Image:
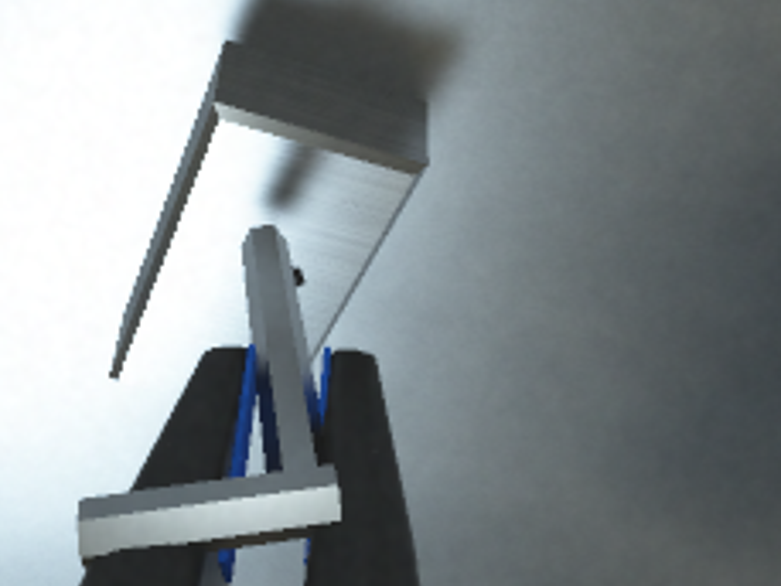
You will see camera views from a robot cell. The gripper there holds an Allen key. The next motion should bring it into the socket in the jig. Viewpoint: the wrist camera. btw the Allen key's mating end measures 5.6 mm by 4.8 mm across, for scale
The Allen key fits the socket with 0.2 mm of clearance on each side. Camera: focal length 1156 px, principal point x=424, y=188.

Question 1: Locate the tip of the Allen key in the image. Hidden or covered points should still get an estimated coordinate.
x=263, y=242

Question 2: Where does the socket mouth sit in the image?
x=283, y=277

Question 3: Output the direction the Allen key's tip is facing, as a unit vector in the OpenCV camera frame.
[-0.19, -0.38, 0.90]

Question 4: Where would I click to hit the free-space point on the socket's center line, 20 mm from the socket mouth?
x=269, y=410

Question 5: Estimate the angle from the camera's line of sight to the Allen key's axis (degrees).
25.5°

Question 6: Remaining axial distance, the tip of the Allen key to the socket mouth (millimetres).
2.8 mm

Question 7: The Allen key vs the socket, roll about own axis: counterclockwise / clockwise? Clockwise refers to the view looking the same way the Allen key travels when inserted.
counterclockwise

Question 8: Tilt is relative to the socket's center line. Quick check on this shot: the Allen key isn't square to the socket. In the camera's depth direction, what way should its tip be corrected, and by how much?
Toward the camera, 24.1°

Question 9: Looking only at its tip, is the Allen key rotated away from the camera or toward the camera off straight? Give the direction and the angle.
Away from the camera, 24.1°

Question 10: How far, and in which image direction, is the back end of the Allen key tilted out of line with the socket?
6.9° to the right

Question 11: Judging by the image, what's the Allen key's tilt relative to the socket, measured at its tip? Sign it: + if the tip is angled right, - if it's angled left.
-6.9°

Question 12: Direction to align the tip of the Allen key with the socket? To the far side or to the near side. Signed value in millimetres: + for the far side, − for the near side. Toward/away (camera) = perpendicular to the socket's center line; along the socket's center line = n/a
+9.6

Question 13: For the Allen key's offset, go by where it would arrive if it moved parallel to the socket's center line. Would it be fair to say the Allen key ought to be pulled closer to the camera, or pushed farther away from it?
pushed
